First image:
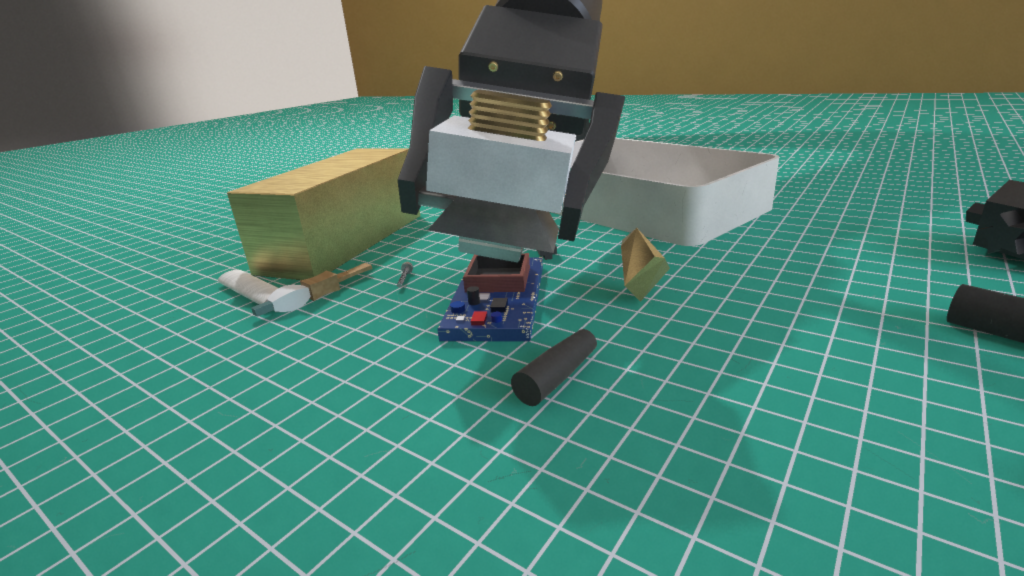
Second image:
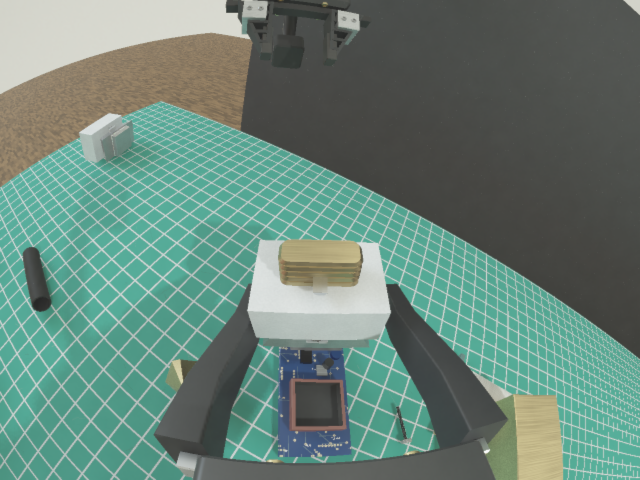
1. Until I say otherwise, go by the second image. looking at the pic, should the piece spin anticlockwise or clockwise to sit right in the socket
anticlockwise
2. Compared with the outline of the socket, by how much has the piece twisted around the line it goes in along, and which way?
Clockwise, 2.3°.
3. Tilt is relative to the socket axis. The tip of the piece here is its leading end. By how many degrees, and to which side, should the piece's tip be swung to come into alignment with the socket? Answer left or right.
11.4 degrees, left
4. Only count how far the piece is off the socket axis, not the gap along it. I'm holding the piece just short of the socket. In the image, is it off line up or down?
up
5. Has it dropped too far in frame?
No
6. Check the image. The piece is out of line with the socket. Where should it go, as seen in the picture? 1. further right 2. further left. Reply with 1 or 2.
1
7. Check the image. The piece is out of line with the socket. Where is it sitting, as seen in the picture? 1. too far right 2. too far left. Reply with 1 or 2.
2
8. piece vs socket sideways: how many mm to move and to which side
8 mm, right
